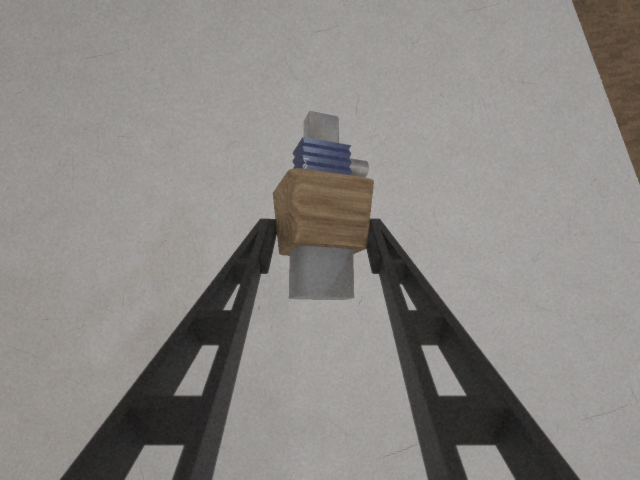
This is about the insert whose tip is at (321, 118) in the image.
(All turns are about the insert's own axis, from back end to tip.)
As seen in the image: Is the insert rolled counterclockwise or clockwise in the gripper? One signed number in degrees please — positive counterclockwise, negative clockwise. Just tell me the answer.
-20

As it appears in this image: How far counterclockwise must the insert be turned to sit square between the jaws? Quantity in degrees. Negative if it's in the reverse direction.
20
